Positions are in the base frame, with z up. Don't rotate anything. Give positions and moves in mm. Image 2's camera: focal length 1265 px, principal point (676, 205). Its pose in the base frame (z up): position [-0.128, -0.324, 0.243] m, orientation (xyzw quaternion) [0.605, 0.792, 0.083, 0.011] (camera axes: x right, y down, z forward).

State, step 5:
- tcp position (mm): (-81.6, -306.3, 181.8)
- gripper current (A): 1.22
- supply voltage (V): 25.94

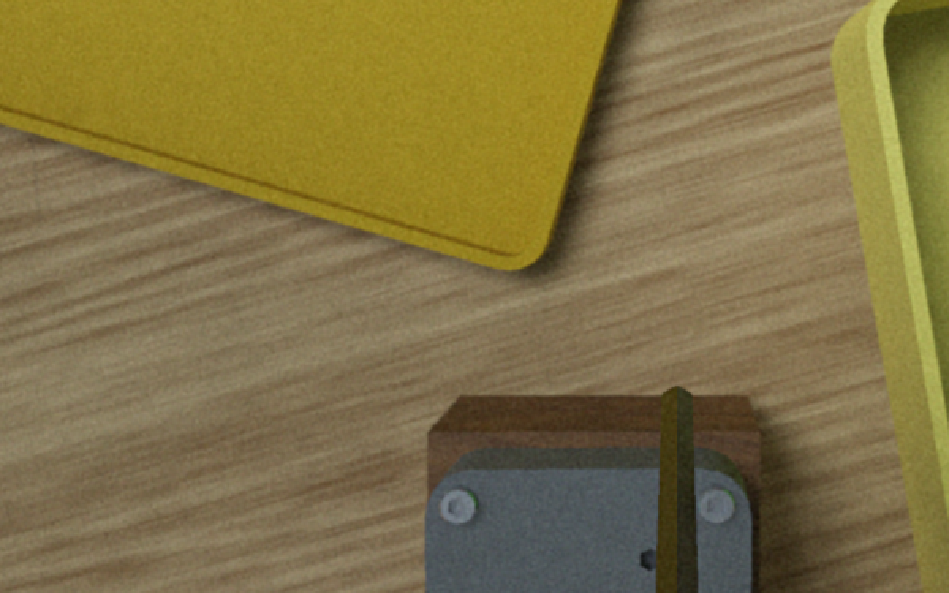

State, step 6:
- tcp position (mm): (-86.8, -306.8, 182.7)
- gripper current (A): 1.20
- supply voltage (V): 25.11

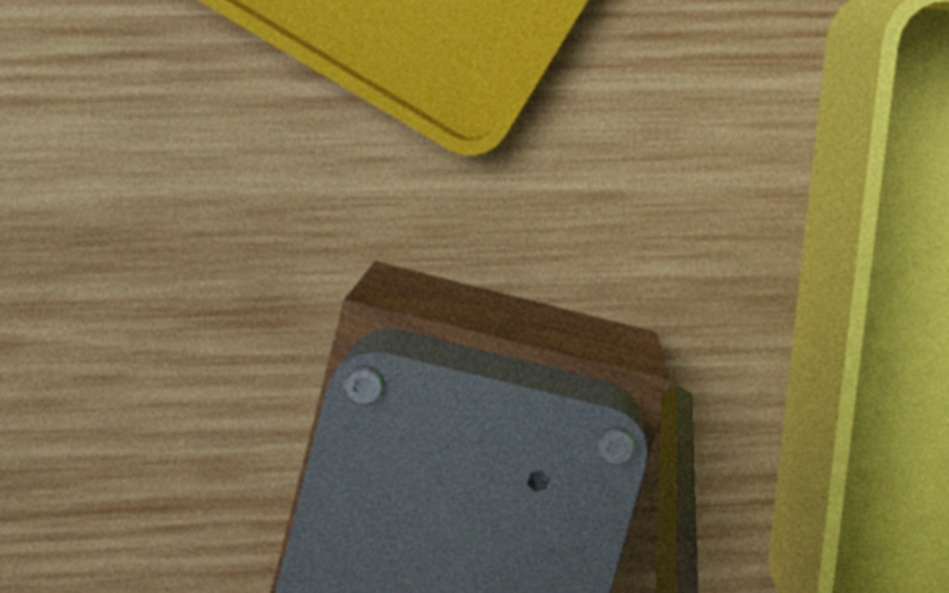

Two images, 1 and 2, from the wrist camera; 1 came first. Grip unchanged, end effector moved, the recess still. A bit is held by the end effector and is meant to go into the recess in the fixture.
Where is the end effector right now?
(-86.8, -306.8, 182.7)
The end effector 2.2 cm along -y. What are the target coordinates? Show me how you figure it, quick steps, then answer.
Now at (-86.8, -306.8, 182.7)
Move by (0.0, -22.0, 0.0)
x: -86.8 + 0.0 = -86.8
y: -306.8 - 22.0 = -328.8
z: 182.7 + 0.0 = 182.7
Answer: (-86.8, -328.8, 182.7)
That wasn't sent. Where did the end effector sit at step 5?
(-81.6, -306.3, 181.8)
